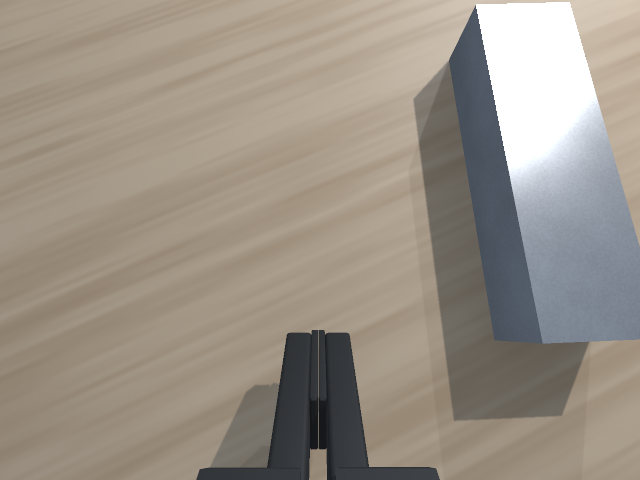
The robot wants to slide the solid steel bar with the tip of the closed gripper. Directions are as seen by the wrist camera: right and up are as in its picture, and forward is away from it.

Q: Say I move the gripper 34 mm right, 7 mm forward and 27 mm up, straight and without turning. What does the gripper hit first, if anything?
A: Nothing

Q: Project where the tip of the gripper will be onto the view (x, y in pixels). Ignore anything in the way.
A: (418, 266)
